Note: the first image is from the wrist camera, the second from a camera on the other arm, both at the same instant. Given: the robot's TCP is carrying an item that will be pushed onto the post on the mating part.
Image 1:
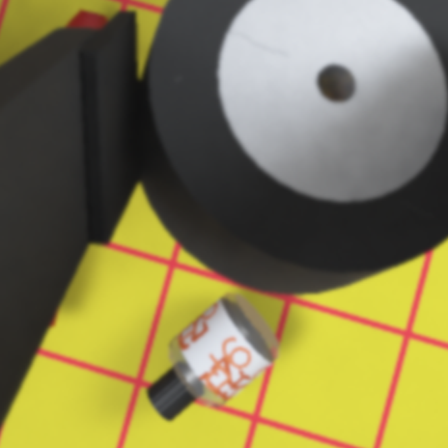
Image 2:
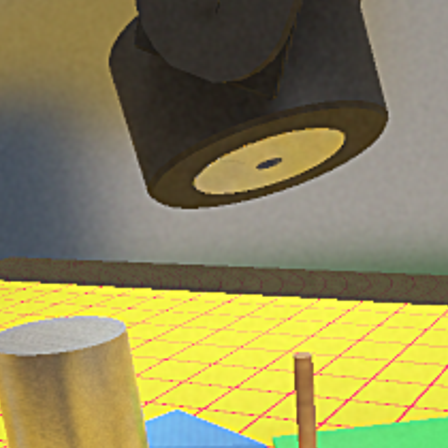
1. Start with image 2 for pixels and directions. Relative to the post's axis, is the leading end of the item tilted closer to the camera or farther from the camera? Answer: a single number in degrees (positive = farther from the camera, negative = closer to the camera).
-20
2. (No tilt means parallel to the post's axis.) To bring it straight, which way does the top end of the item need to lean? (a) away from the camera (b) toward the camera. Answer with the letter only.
b
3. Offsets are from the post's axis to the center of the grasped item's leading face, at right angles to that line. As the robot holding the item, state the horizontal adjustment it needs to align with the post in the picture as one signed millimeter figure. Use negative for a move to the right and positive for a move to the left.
-3.9 mm
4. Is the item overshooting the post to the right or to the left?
left
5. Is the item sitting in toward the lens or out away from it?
out
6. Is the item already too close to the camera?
No
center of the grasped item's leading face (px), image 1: (288, 134)
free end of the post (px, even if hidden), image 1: (290, 157)
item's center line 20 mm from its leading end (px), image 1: (333, 86)
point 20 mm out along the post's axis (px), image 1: (286, 161)
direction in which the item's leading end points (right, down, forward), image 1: [-0.24, 0.35, 0.91]
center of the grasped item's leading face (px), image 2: (269, 163)
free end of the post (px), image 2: (302, 355)
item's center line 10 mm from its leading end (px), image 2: (252, 104)
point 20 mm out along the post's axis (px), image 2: (296, 247)
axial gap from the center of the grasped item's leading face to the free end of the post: 33.9 mm
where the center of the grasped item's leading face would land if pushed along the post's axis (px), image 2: (282, 354)
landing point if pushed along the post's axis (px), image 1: (293, 134)
